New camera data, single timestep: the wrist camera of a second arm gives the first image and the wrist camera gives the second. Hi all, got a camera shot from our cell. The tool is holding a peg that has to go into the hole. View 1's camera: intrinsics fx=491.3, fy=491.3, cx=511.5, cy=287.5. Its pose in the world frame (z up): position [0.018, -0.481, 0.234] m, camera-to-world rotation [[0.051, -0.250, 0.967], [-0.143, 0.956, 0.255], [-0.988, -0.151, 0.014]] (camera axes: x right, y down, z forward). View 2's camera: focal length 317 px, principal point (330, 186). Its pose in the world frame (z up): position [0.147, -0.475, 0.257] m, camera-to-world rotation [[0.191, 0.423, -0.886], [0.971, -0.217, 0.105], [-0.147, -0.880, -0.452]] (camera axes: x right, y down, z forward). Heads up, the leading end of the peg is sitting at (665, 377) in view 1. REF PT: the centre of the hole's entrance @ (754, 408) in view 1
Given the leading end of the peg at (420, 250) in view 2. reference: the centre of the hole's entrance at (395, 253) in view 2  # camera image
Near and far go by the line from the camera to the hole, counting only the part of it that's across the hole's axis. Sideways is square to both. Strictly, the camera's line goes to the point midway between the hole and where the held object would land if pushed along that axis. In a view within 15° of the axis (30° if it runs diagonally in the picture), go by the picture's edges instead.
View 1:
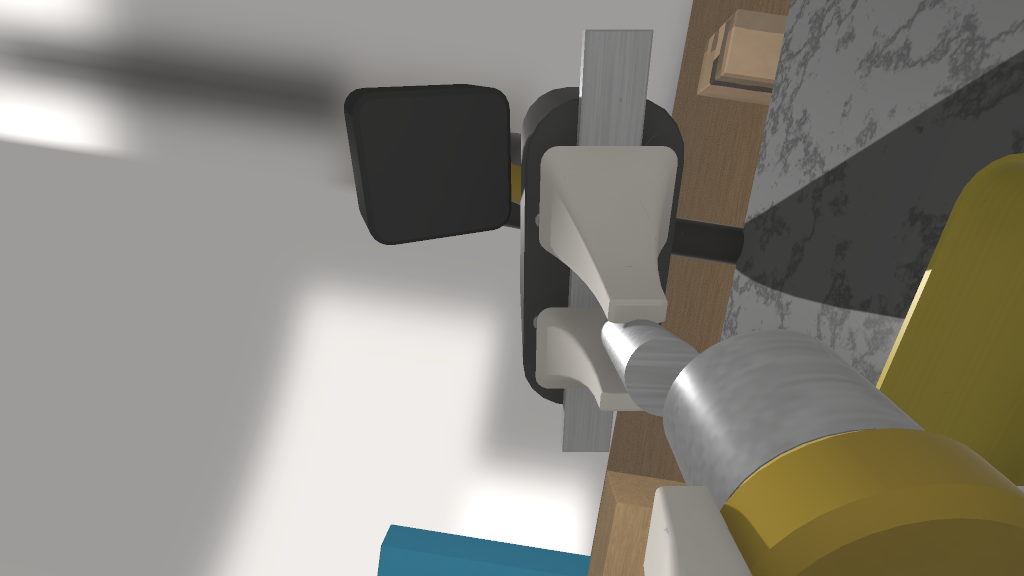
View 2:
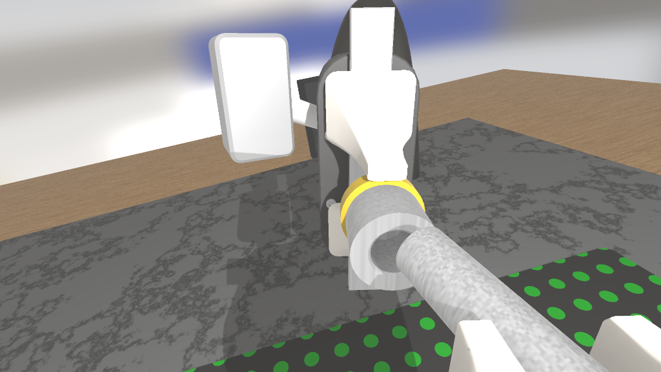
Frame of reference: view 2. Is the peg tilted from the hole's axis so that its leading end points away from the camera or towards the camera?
towards
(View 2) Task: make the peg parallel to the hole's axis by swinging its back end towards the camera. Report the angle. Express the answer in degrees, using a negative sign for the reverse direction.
13.8
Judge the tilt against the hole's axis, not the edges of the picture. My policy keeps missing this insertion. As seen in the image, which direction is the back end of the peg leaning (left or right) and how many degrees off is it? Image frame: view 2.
Right, 16.9 degrees
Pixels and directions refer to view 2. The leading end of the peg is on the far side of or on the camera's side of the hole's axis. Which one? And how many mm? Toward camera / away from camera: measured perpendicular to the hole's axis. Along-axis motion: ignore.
7.0 mm to the camera's side
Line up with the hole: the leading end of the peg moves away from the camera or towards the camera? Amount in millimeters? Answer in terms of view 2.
7.0 mm away
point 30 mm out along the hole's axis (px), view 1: (684, 310)
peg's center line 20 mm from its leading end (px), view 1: (644, 353)
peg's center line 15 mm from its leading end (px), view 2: (468, 298)
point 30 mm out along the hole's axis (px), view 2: (430, 348)
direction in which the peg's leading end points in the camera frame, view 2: [-0.38, -0.44, 0.82]
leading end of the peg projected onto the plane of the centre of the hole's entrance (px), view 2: (408, 225)
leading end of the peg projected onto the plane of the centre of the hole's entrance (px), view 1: (688, 424)
